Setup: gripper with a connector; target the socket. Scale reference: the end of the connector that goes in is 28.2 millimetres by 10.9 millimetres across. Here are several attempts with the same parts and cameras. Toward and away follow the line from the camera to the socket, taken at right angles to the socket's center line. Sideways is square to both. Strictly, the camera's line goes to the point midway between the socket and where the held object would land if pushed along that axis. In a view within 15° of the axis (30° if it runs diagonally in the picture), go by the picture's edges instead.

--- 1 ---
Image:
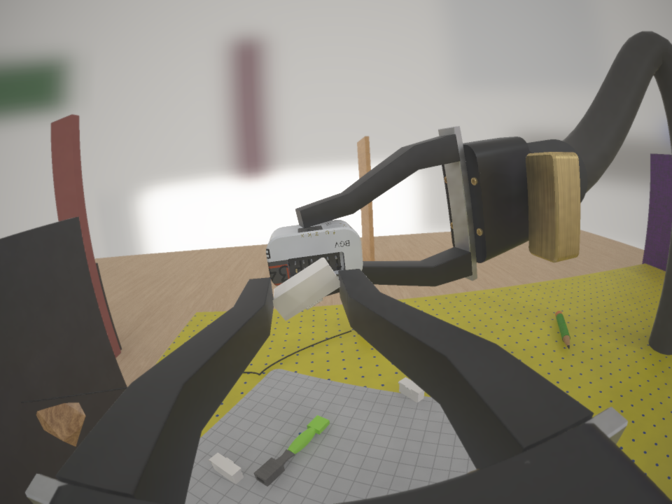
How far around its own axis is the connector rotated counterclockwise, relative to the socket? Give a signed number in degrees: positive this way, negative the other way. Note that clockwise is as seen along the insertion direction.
26

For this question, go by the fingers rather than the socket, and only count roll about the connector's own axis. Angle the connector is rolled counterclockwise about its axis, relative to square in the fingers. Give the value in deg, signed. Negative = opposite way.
28

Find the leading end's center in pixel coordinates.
(304, 281)

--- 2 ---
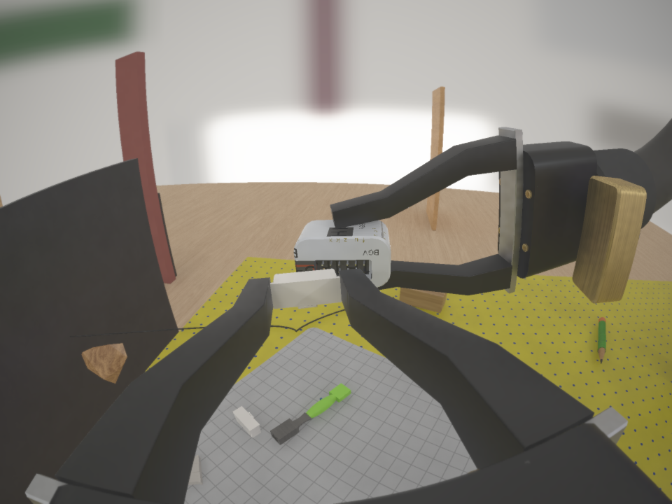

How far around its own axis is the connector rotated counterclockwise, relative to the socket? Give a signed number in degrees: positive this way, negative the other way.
0

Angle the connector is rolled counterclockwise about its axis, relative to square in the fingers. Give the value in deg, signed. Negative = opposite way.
0

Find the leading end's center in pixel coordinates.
(305, 282)

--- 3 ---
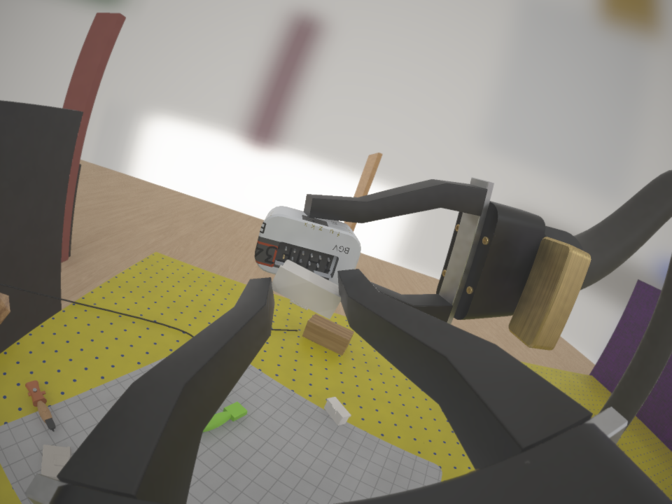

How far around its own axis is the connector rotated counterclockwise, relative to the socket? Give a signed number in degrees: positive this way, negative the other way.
-11

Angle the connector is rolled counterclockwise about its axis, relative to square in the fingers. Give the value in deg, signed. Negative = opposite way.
-32

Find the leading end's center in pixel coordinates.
(308, 282)

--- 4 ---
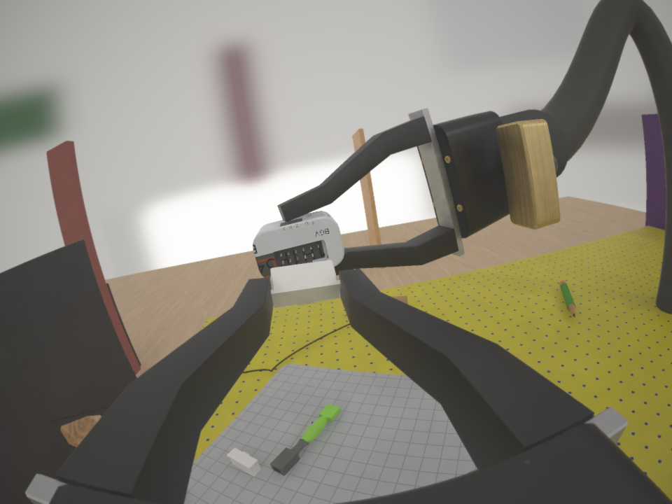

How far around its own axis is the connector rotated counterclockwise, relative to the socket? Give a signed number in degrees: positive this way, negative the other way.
-9

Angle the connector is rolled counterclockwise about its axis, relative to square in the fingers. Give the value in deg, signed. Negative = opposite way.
-1

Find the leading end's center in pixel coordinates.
(301, 270)

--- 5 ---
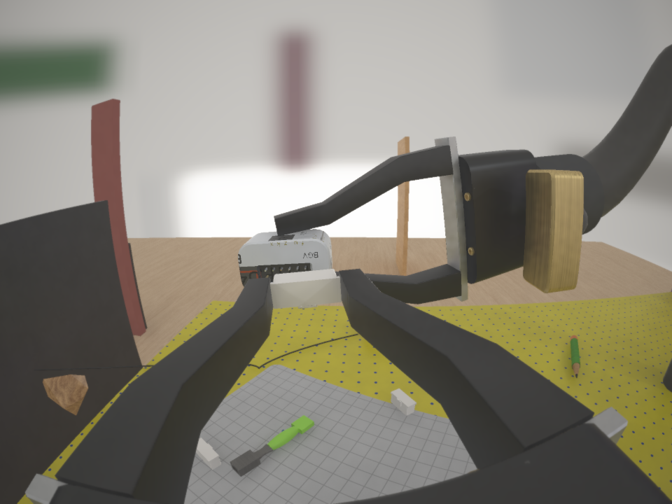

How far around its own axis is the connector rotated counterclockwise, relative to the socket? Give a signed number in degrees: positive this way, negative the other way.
0

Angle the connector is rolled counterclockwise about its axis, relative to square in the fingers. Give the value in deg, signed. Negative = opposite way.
0

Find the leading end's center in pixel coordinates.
(305, 282)

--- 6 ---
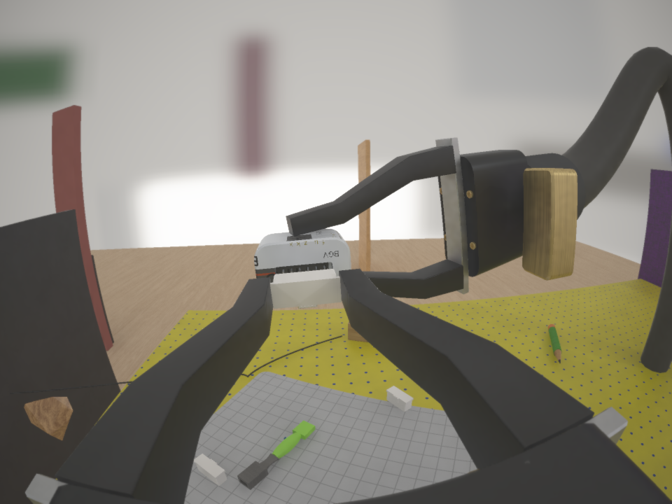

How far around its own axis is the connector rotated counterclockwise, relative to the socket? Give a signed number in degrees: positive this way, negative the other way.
0

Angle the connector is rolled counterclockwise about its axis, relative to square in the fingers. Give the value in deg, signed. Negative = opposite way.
0

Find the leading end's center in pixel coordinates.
(305, 282)
